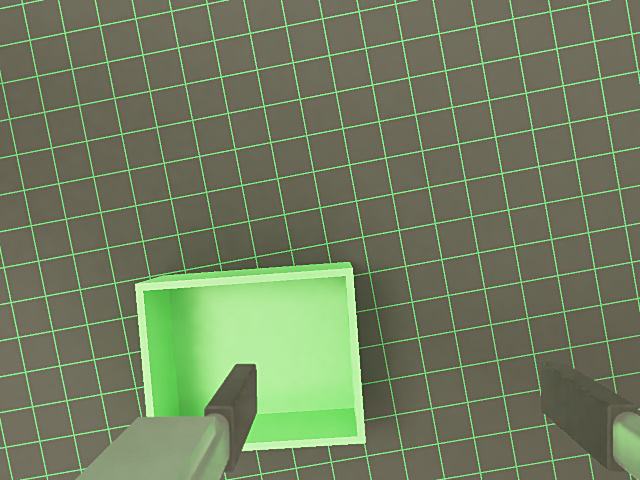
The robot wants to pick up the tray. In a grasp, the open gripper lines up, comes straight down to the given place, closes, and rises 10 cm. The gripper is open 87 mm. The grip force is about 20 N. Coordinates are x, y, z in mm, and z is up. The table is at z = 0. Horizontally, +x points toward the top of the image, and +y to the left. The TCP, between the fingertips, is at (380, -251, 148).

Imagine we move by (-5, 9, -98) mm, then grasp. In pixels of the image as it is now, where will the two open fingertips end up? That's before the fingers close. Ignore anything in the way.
(270, 331) and (438, 330)

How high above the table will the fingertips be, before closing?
49 mm

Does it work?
No
